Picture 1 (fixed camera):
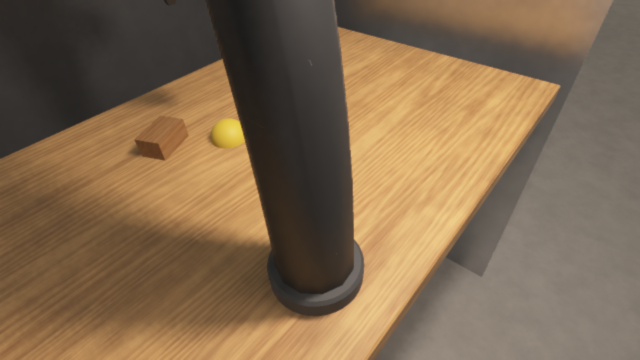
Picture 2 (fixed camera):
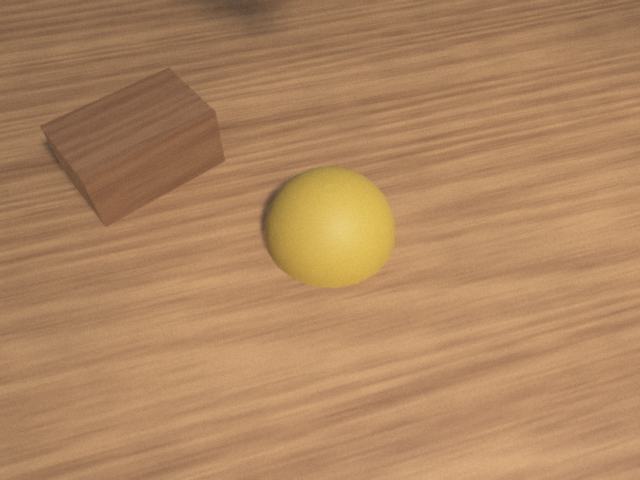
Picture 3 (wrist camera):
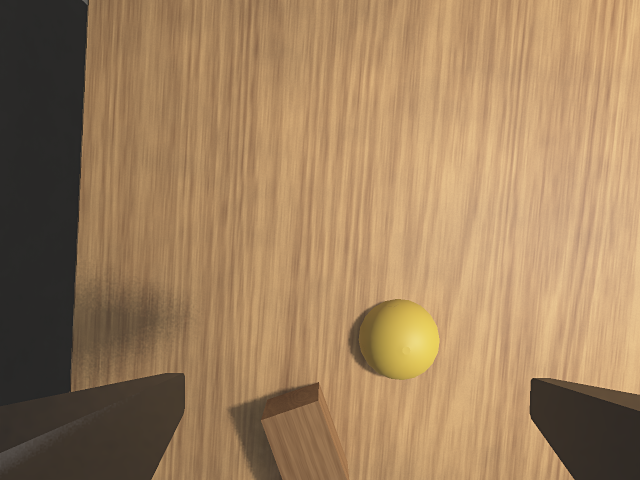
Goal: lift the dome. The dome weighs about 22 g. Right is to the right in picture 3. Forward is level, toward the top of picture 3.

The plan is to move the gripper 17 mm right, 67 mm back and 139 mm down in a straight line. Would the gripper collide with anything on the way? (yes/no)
yes
